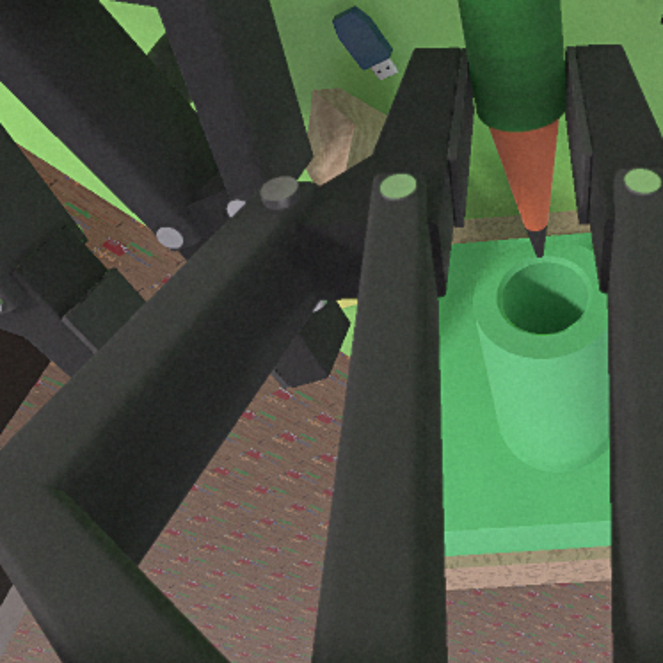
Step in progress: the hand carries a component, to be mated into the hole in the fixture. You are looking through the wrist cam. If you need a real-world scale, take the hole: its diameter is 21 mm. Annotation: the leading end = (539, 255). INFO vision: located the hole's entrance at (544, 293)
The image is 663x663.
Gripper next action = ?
It's lined up and straight, so guide it straight in.
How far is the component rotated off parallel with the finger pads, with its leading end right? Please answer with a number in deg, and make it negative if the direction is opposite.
+5
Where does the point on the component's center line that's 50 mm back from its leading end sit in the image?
(517, 67)
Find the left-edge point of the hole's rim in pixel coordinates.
(501, 298)
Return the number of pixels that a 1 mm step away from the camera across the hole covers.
3.4
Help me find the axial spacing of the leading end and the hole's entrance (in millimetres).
14 mm
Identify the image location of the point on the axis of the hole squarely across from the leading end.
(539, 252)
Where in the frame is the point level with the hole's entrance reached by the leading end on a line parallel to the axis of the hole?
(544, 295)
